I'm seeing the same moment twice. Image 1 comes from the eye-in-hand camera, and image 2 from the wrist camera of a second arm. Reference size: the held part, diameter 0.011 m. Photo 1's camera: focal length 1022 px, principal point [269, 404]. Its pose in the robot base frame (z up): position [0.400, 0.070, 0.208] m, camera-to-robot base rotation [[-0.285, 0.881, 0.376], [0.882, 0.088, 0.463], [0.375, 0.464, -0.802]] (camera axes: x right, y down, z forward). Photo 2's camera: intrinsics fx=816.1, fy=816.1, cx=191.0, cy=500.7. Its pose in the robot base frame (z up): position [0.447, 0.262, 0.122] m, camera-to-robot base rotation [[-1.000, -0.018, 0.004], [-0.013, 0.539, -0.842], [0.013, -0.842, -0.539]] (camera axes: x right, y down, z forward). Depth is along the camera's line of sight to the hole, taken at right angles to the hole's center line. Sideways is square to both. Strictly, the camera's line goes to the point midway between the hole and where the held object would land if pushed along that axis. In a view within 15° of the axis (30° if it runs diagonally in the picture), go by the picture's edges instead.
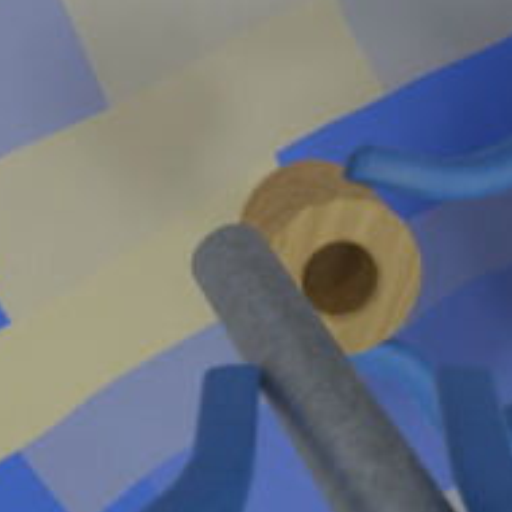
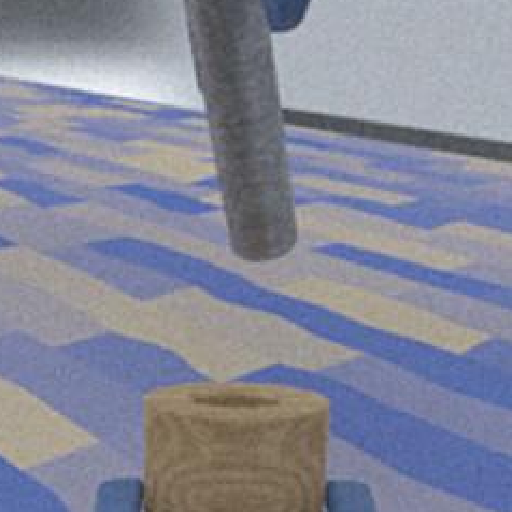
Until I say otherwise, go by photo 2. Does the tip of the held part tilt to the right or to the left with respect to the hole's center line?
right
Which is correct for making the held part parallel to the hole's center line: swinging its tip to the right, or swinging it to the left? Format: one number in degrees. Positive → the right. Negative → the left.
-12
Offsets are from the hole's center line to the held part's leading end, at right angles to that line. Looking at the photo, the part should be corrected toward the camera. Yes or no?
Yes
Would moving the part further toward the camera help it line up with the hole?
Yes
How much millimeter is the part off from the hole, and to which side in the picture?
3.6 mm to the right
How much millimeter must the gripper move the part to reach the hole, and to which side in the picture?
3.6 mm to the left
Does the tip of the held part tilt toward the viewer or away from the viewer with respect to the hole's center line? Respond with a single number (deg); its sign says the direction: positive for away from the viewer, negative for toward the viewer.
+21
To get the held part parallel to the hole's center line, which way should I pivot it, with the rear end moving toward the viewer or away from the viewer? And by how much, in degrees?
away, 21 degrees
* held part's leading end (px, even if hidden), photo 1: [225, 253]
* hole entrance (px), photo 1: [341, 280]
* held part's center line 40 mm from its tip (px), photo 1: [355, 454]
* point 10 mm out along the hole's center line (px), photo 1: [354, 301]
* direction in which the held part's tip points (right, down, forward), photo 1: [-0.39, -0.65, 0.65]
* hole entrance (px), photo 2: [236, 397]
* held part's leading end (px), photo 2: [266, 251]
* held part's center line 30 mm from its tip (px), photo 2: [233, 48]
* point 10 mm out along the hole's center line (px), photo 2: [239, 327]
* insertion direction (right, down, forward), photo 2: [-0.02, 0.95, 0.31]
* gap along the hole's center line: 19.9 mm
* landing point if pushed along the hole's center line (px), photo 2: [261, 372]
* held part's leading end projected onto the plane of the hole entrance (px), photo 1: [212, 214]
